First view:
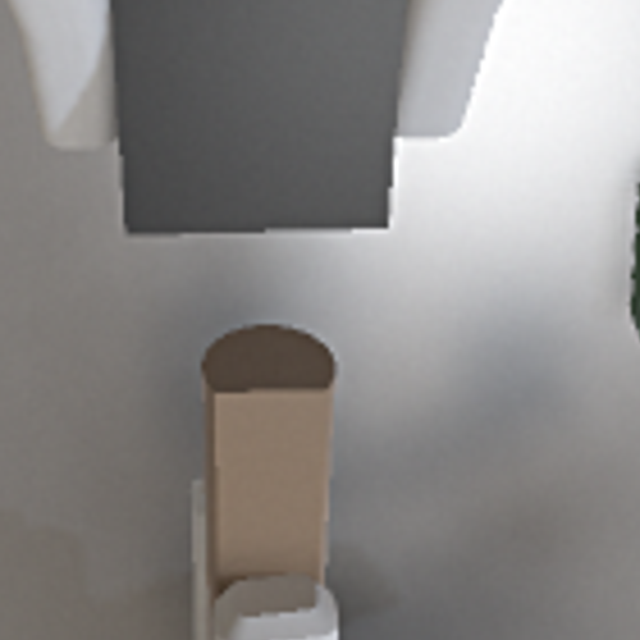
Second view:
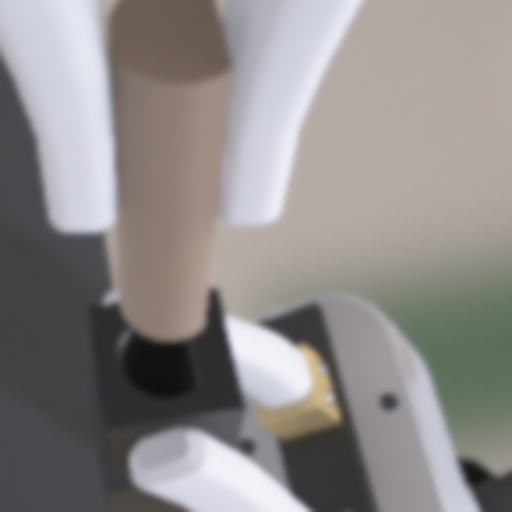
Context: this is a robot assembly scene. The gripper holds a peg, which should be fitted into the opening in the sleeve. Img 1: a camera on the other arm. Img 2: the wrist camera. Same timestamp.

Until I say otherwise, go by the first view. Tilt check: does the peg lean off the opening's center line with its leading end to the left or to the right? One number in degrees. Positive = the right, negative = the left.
0
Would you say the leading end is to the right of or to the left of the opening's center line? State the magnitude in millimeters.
right, 2.0 mm
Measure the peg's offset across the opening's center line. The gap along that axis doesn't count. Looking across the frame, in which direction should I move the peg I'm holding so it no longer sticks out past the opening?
To the left.
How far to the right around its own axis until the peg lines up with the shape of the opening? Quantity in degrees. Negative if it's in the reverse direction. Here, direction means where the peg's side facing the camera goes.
0
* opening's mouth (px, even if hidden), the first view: (250, 163)
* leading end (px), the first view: (268, 366)
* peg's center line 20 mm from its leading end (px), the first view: (266, 498)
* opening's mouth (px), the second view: (164, 355)
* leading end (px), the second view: (168, 296)
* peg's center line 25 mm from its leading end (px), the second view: (172, 203)
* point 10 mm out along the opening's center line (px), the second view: (166, 330)
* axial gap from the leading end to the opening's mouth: 25.5 mm
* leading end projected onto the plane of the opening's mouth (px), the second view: (165, 366)
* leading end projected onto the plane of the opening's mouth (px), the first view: (271, 161)
